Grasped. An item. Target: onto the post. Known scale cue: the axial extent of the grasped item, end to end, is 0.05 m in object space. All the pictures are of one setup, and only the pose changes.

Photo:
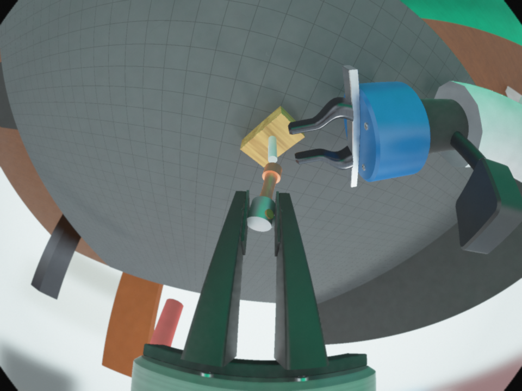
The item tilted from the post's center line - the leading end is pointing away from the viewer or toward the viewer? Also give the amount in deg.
toward, 1°
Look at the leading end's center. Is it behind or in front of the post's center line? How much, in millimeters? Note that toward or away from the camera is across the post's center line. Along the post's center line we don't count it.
behind, 1.2 mm
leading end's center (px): (273, 168)
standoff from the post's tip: 10.1 mm

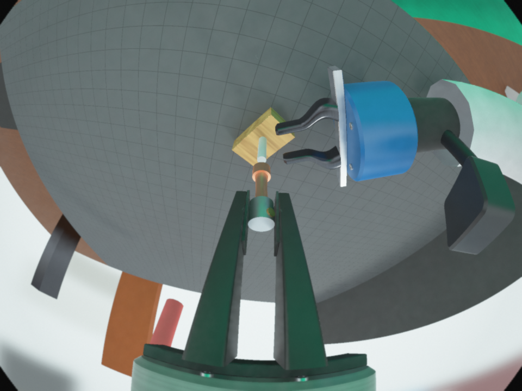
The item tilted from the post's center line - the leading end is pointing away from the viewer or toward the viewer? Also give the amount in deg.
toward, 1°
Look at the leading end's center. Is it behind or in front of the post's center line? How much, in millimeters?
in front, 1.2 mm
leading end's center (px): (261, 168)
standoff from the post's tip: 12.4 mm

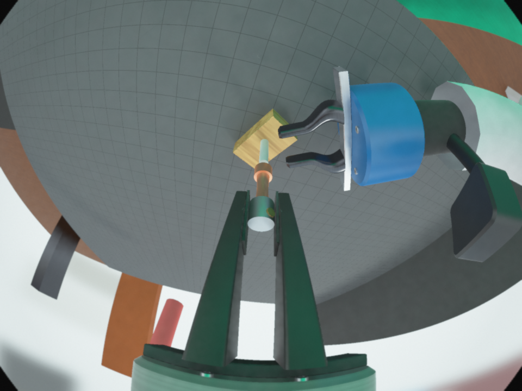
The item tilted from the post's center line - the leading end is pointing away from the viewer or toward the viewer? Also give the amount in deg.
0°
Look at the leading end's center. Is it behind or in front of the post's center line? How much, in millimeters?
0.0 mm
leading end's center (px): (263, 168)
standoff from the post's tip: 6.7 mm
